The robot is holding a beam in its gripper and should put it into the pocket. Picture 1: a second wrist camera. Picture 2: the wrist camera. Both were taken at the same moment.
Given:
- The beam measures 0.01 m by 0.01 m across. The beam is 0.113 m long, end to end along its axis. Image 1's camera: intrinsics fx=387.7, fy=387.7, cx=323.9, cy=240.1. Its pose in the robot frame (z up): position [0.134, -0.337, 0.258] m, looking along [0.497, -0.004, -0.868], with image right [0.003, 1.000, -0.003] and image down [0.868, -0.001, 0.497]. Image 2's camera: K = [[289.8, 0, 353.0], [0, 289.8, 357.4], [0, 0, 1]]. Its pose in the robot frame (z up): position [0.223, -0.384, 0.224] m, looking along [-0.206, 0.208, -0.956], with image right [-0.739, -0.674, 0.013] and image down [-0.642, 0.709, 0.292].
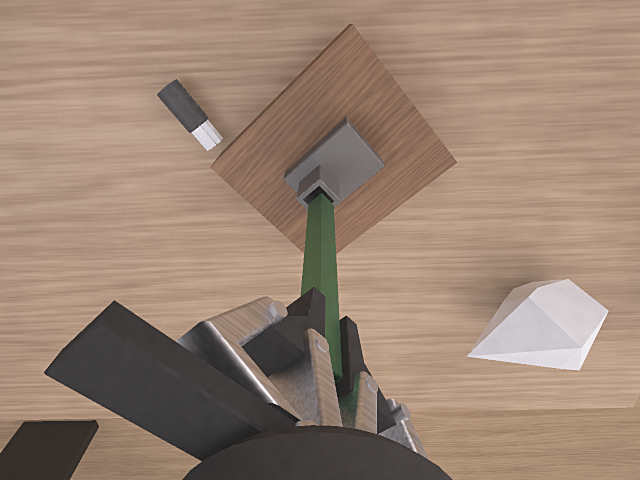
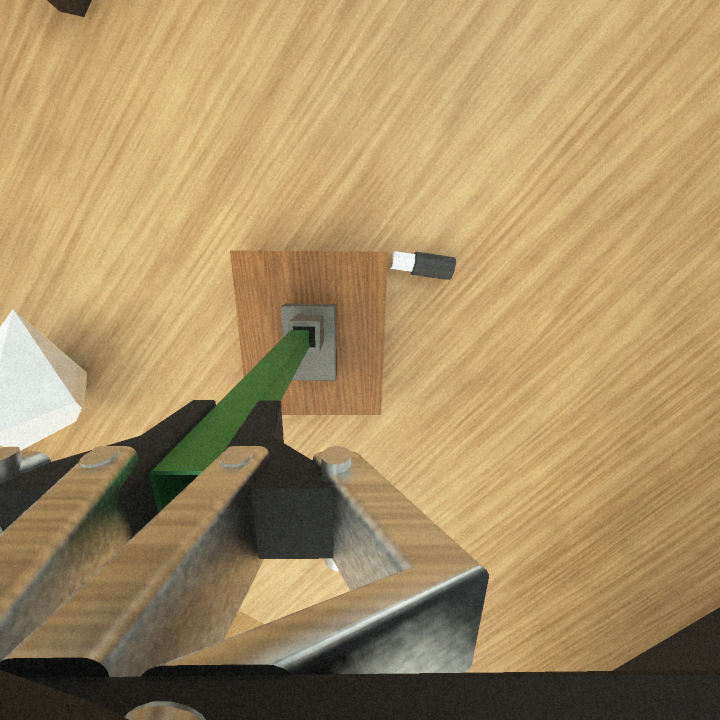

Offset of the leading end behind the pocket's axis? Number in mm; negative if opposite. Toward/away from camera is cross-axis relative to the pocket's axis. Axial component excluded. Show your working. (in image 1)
Image 1: leading end at (321, 205), pocket at (318, 200)
Image 2: leading end at (299, 339), pocket at (304, 337)
Let g be the gap along the axis, d the offset away from image 1's camera, and s the offset to the right in image 1
s ≈ 1.4 mm
In image 1 it looks 2.6 mm out along the axis: 0.41 g + 0.91 d - 0.01 s = 2.6
In image 2 it looks -1.4 mm across the axis (right is positive): -0.99 d - 0.16 s = -1.4
Solving: g = 3.7 mm, d = 1.2 mm
Answer: 1.2
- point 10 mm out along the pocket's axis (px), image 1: (318, 208)
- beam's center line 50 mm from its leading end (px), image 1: (320, 256)
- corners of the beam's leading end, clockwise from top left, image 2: (289, 329), (308, 330), (309, 348), (290, 348)
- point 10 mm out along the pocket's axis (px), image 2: (301, 341)
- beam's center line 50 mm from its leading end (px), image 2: (277, 370)
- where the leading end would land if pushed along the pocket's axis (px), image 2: (300, 337)
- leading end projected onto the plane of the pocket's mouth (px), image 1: (321, 202)
